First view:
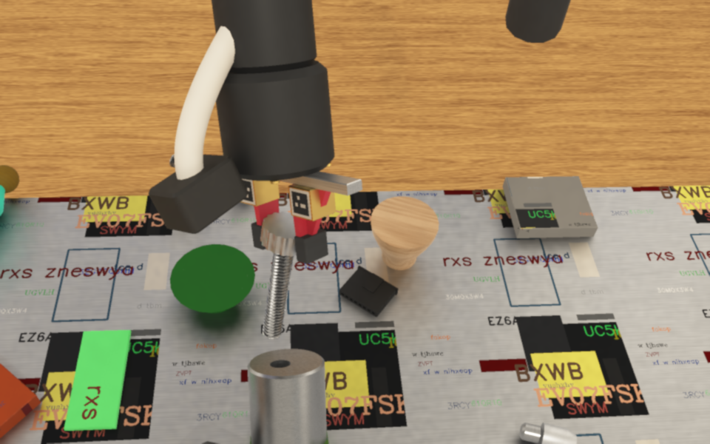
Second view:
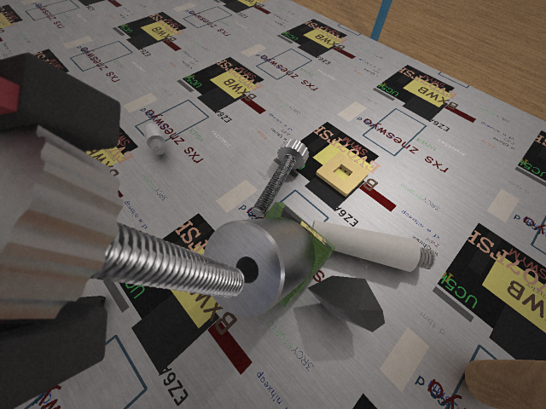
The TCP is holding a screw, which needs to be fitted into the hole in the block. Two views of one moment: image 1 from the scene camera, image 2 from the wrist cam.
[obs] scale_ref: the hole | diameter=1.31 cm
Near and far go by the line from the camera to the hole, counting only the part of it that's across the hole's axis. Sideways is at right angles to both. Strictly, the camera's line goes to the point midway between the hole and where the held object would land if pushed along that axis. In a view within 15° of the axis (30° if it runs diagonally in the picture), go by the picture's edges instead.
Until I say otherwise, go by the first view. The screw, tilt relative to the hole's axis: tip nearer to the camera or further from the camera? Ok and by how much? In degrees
21° further
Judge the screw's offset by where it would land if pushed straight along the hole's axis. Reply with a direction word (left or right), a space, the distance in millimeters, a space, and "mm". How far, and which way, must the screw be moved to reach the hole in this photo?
right 4 mm
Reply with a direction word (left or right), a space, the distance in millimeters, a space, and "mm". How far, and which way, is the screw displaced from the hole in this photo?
left 4 mm
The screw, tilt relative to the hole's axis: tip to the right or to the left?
left
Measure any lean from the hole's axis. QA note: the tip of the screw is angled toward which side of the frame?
Left
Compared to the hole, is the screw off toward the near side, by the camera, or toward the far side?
Toward the near side, 4 mm.
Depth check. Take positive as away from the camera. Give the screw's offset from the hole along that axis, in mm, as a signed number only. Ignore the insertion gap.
-4
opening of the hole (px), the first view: (280, 363)
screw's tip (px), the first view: (271, 333)
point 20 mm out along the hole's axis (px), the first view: (279, 333)
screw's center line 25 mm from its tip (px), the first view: (276, 301)
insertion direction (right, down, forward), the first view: [0.02, 0.98, 0.18]
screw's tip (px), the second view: (231, 282)
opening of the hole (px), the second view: (246, 269)
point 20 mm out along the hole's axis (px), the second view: (222, 280)
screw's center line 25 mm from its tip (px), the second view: (196, 273)
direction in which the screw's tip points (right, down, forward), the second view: [0.30, 0.39, 0.87]
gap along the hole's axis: 22 mm
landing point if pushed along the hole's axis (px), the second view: (257, 270)
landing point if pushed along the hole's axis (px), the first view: (273, 366)
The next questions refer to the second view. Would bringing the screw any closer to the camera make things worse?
Yes
